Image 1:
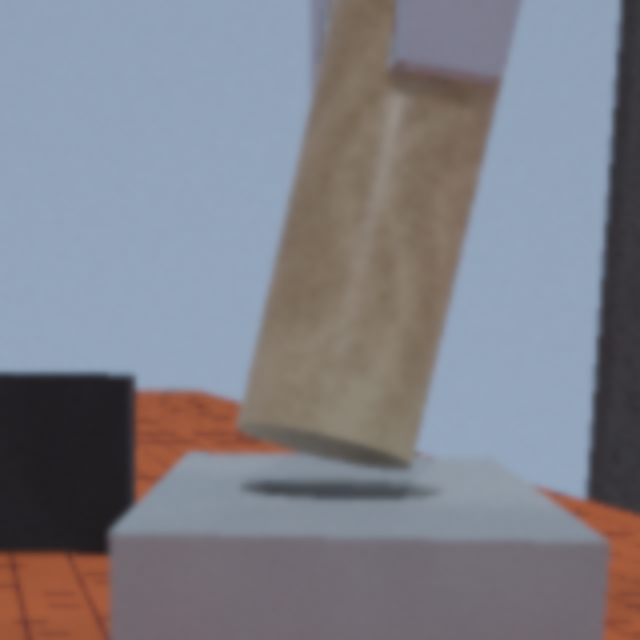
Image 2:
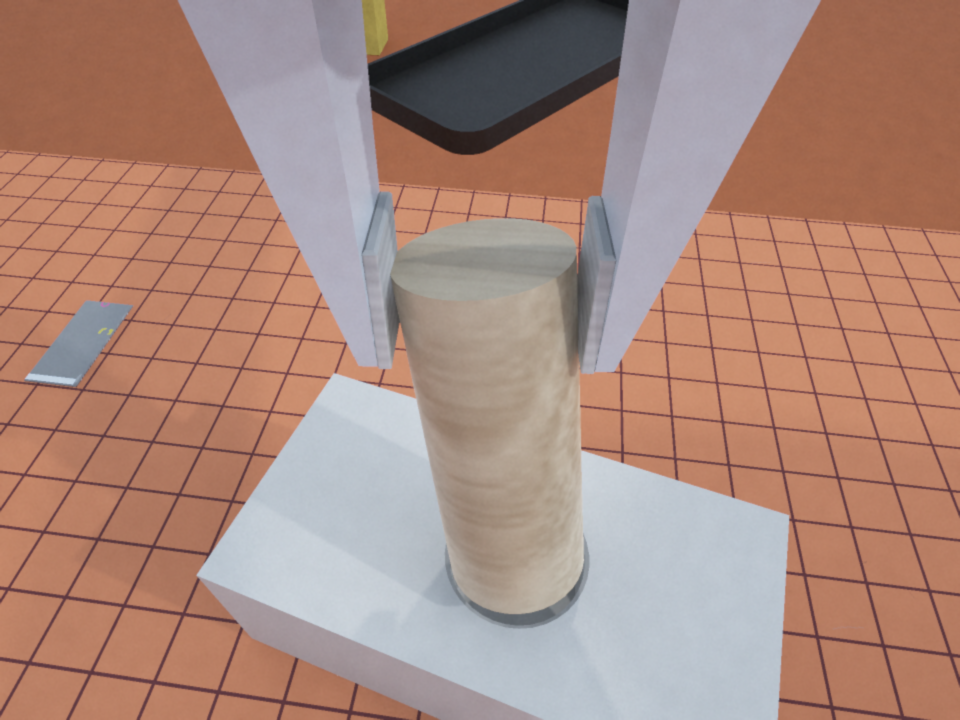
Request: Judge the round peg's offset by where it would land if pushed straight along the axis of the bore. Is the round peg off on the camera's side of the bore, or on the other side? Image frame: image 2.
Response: the camera's side
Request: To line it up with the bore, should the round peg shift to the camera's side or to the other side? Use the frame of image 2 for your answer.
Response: the other side
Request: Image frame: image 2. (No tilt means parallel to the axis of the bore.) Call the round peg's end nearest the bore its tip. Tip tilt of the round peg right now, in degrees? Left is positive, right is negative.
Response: -9°
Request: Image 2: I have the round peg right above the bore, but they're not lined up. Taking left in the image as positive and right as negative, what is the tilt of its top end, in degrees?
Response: 9°
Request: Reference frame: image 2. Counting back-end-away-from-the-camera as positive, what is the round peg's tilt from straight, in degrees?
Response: 14 degrees
